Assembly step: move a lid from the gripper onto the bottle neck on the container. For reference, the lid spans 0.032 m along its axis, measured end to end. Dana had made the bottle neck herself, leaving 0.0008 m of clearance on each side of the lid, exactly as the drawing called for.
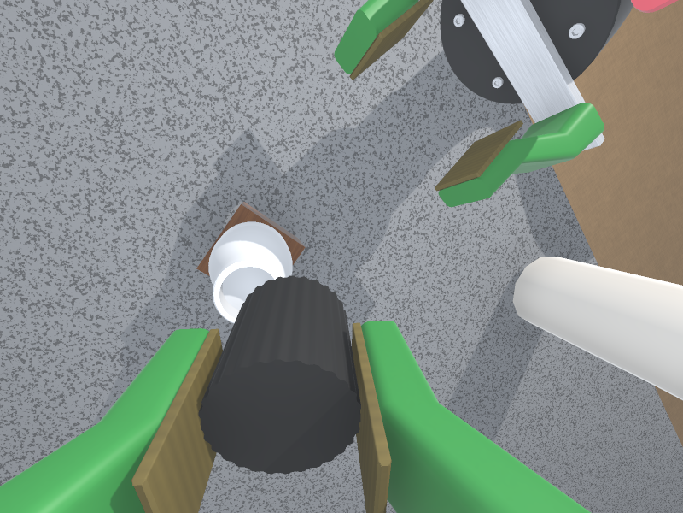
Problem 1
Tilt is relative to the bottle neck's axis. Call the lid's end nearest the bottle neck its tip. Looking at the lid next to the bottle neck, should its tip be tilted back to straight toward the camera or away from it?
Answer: Its tip should be tilted back away from the camera.
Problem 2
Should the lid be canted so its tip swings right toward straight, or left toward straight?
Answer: Left
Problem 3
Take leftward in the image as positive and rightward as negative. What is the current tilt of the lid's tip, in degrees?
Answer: -11°
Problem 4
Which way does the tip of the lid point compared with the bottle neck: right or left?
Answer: Right
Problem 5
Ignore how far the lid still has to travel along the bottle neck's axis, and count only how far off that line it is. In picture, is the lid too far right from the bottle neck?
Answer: Yes
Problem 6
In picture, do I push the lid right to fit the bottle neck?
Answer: No
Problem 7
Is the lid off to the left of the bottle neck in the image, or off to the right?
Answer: It's off to the right.
